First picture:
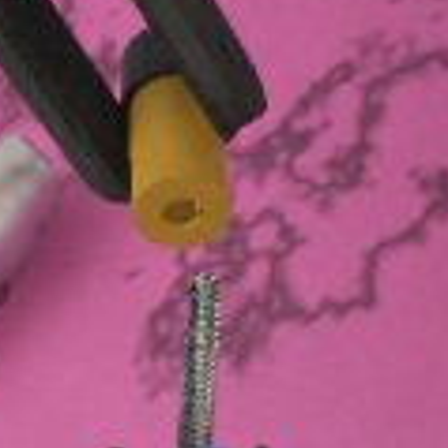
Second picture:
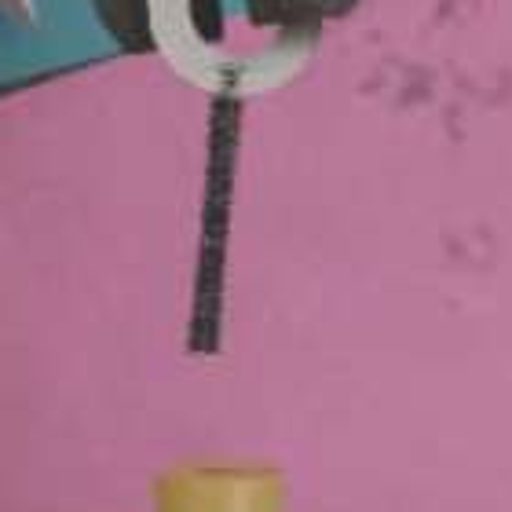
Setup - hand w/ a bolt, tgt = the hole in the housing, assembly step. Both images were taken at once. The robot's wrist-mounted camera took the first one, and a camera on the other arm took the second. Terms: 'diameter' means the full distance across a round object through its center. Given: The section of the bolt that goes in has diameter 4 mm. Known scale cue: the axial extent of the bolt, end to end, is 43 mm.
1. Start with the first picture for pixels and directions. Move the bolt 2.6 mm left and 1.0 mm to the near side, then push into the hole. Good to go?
Not yet. Swing the bolt's back end 7° right, pivoting on its leading end. Then make that move, and guide it straight in.
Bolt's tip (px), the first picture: [206, 283]
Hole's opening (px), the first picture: [181, 213]
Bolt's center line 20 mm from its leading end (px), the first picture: [196, 411]
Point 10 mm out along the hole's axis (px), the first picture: [185, 268]
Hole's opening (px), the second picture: [218, 469]
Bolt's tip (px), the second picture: [202, 354]
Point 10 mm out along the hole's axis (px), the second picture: [218, 373]
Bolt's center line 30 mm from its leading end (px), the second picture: [231, 53]
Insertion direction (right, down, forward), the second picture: [0.00, 0.99, 0.12]
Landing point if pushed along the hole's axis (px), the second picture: [201, 466]
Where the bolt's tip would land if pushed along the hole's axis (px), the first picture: [201, 217]
